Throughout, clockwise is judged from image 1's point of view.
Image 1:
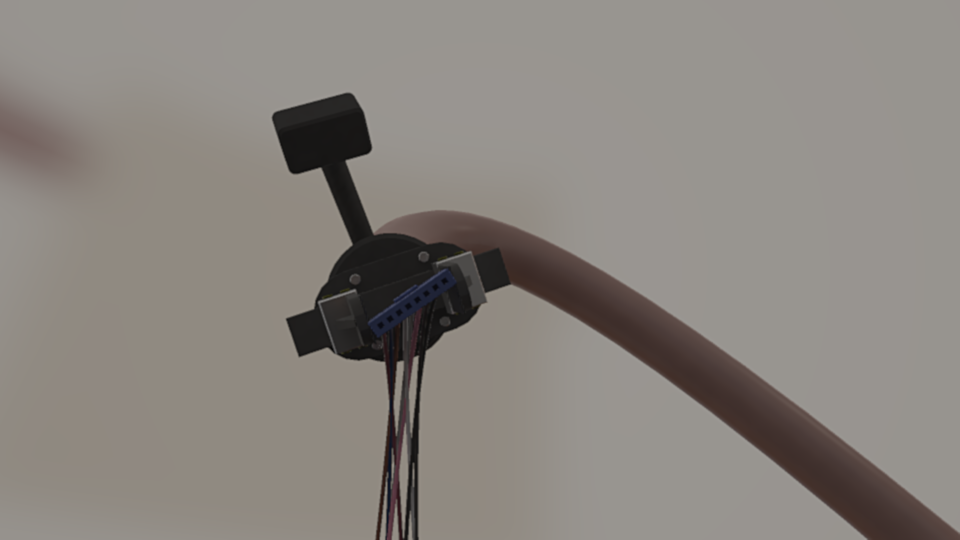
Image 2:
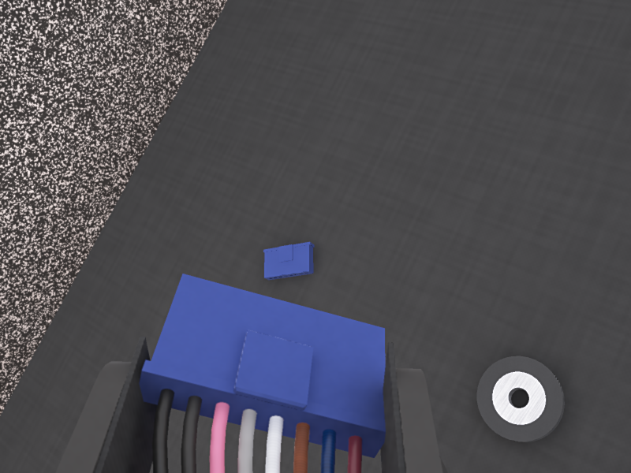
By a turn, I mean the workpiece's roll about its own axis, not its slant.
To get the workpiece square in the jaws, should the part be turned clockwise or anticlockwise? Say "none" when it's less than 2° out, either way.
clockwise

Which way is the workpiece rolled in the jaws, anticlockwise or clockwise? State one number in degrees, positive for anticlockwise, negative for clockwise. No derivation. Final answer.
16

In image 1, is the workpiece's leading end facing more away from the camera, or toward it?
toward
